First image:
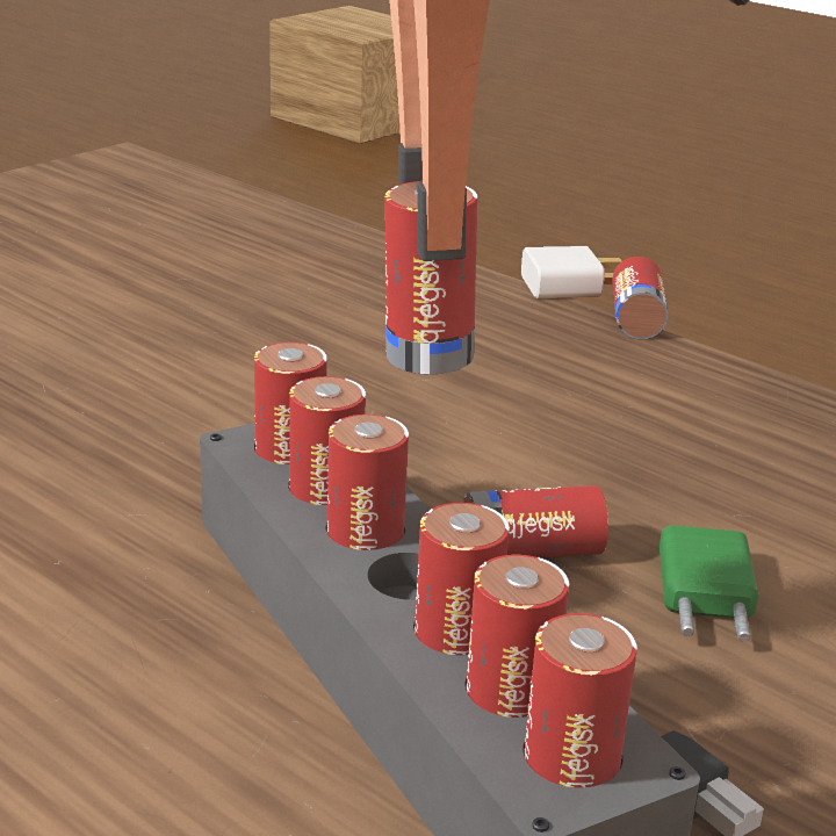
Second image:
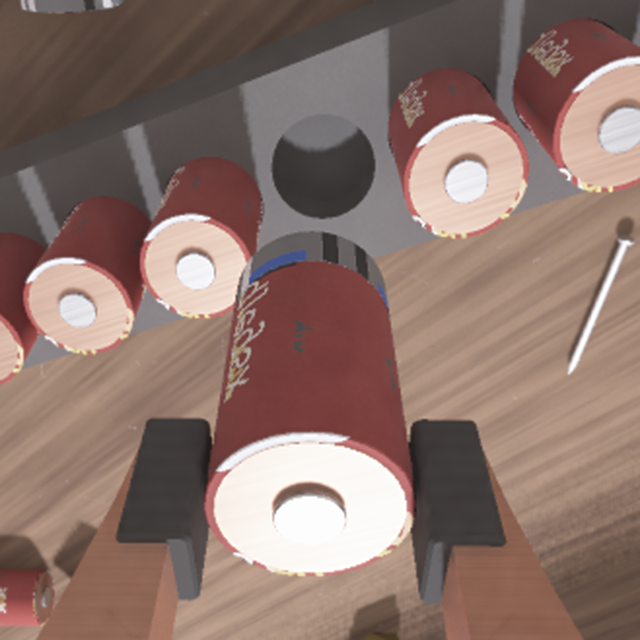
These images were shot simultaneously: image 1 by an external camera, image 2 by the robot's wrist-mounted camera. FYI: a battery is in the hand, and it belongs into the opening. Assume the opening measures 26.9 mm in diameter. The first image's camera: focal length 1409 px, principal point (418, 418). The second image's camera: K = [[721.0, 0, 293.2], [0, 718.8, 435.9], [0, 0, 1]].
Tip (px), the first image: (430, 355)
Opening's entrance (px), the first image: (409, 575)
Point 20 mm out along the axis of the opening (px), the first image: (411, 522)
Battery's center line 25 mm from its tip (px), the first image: (430, 277)
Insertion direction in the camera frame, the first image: [-0.04, 0.88, 0.47]
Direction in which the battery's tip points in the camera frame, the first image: [0.00, 0.88, 0.47]
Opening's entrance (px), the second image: (323, 168)
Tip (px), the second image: (311, 299)
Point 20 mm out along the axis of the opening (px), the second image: (324, 198)
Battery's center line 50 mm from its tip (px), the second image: (309, 513)
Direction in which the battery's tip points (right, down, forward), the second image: [0.02, -0.67, 0.75]
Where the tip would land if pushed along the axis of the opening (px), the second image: (312, 155)
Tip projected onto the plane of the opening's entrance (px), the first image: (418, 569)
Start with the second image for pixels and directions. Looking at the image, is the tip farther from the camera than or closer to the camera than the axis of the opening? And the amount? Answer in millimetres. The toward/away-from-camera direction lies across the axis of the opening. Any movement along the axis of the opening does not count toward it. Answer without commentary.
Closer, 3.6 mm
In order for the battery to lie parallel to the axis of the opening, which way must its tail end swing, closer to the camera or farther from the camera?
Closer
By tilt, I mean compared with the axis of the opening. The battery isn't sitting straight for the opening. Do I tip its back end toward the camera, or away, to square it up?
Toward
